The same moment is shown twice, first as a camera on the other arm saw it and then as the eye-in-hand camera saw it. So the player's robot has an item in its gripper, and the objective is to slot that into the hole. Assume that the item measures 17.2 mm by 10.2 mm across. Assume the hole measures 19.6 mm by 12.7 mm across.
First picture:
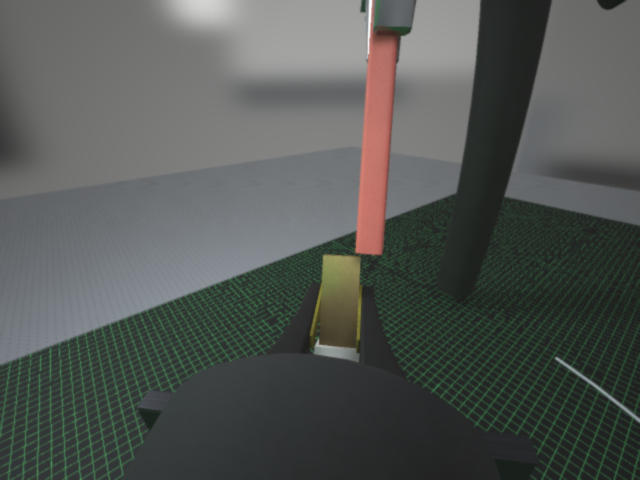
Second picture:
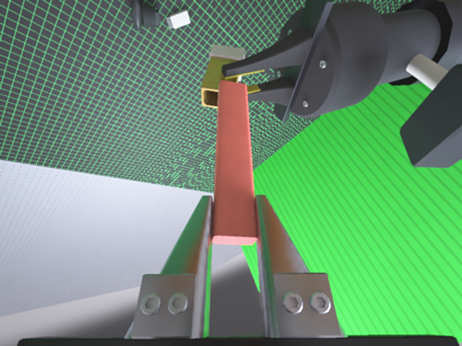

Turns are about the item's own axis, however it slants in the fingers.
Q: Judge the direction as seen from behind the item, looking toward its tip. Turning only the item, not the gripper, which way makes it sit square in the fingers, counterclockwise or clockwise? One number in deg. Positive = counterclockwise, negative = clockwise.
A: 11.0
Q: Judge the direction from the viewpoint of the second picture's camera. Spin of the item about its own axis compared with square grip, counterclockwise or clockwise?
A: Clockwise
